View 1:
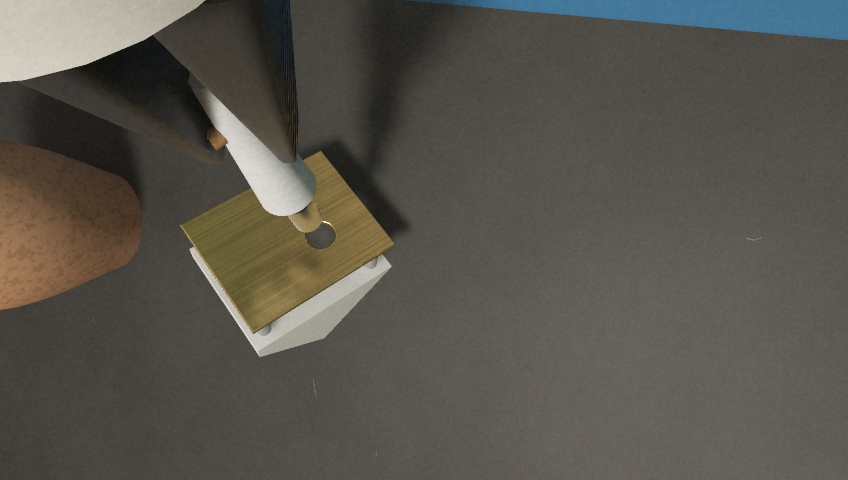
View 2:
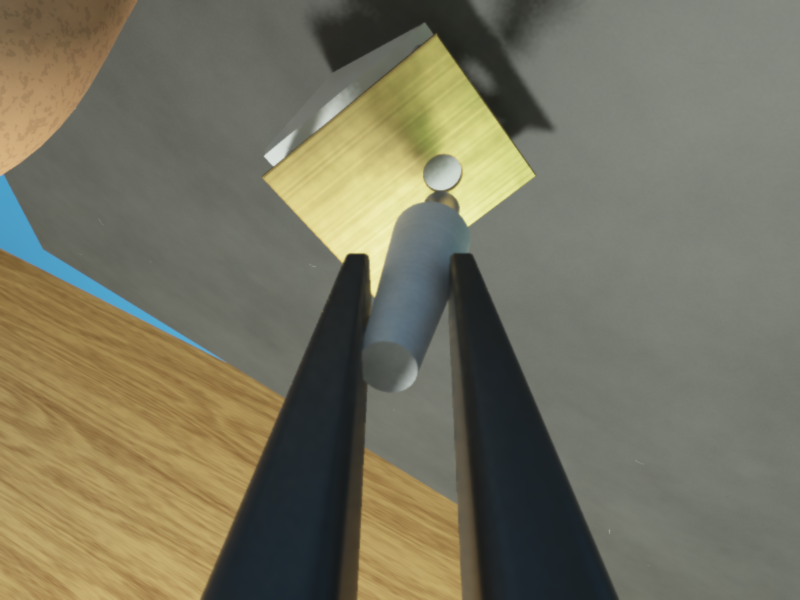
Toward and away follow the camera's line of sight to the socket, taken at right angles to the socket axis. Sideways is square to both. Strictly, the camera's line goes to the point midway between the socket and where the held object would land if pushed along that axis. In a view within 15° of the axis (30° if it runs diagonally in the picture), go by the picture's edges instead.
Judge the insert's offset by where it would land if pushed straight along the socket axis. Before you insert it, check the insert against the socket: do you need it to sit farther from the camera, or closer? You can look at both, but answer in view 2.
Closer

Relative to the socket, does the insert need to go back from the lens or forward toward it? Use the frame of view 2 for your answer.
Forward toward the lens, 1.4 mm.

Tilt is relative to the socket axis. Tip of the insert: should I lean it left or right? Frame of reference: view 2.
Left.

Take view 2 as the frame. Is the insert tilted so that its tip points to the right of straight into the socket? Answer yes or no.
yes

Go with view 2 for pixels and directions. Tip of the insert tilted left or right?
Right

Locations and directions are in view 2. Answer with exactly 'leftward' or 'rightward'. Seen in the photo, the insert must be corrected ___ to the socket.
rightward

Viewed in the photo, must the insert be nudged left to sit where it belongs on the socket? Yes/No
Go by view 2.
No
